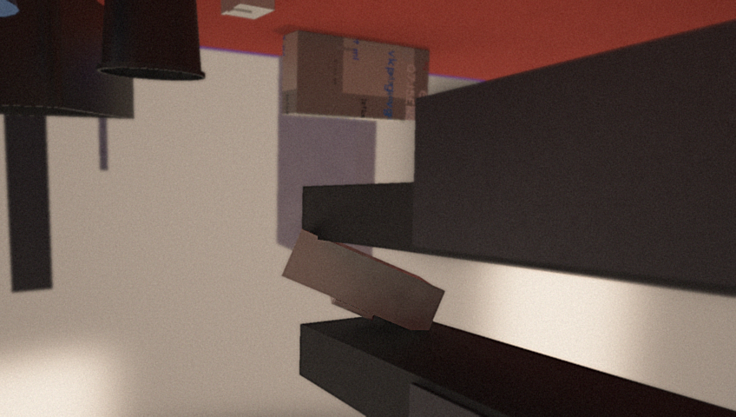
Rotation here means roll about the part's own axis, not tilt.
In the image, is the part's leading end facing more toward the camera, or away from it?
Away
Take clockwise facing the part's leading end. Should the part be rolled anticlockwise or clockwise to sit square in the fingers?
Clockwise
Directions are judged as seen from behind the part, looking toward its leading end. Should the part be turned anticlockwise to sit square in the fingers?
Yes
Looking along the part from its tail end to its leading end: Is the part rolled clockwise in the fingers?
Yes
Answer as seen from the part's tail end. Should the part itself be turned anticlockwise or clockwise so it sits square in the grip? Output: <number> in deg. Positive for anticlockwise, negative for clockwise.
23
